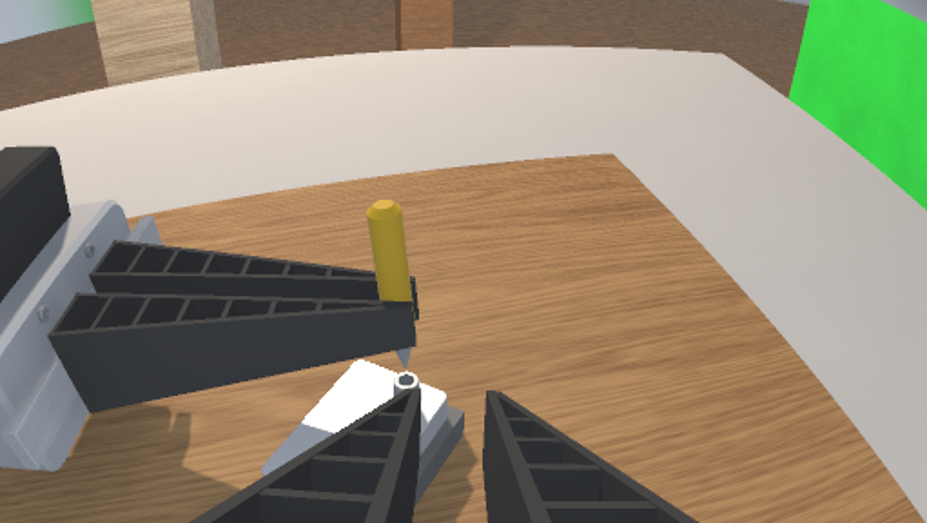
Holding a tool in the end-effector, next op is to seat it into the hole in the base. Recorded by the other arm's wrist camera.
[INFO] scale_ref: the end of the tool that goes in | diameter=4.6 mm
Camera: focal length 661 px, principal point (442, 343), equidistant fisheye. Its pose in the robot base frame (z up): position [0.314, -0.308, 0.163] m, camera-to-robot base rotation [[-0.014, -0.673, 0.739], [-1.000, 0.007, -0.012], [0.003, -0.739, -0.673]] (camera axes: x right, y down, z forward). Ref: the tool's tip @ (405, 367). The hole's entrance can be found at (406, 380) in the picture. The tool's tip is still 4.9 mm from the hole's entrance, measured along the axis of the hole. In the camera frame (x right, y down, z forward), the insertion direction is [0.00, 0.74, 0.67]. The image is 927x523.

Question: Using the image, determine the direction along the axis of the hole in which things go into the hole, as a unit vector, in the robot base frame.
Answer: [0.00, 0.00, -1.00]

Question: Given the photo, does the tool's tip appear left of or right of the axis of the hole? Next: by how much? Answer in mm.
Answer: right, 0.1 mm

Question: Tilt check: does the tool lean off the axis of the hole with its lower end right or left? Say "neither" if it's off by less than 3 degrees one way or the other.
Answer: right

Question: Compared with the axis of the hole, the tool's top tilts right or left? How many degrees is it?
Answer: left, 4 degrees

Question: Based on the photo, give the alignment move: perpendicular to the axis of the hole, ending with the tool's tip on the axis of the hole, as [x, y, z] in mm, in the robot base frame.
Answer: [-0.6, 0.0, 0.0]

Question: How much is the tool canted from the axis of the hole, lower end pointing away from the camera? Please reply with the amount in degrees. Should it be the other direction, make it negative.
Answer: -1

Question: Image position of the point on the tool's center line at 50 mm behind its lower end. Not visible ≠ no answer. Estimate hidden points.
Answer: (386, 231)

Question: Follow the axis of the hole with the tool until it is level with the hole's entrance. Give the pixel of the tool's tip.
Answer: (406, 378)
